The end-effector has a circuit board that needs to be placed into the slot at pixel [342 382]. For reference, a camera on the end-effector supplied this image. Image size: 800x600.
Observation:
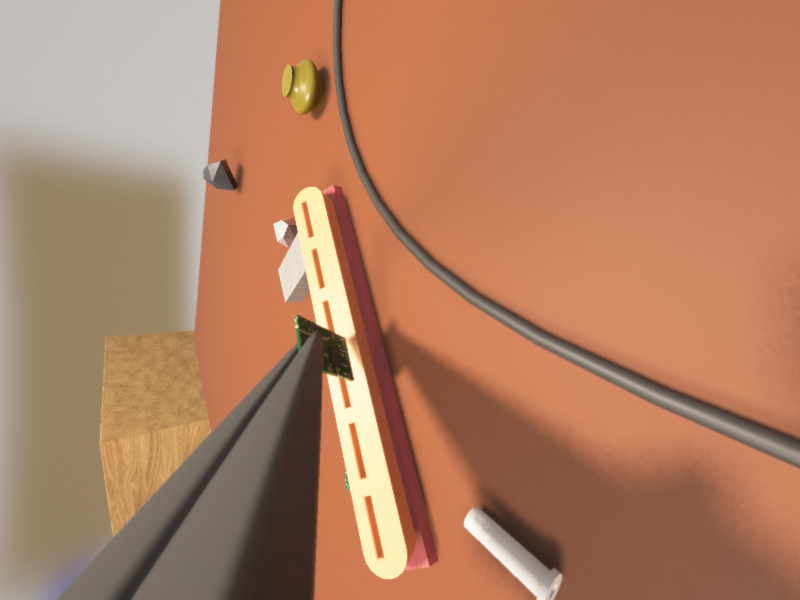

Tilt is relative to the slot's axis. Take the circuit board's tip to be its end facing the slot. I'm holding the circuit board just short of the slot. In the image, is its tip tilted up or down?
Down

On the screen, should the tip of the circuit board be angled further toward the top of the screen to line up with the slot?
Yes

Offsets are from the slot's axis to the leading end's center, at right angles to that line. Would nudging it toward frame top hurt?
Yes

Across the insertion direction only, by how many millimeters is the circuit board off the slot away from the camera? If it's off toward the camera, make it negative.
-5.9 mm

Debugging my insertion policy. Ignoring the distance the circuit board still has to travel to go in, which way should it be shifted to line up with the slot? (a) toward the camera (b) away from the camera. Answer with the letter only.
b

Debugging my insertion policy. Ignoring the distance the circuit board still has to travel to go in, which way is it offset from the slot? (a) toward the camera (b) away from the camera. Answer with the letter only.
a

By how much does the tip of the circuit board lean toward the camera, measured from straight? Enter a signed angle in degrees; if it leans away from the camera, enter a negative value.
7°

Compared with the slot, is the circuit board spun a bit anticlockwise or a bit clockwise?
anticlockwise

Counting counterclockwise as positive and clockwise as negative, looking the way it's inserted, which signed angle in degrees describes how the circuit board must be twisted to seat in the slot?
-7°
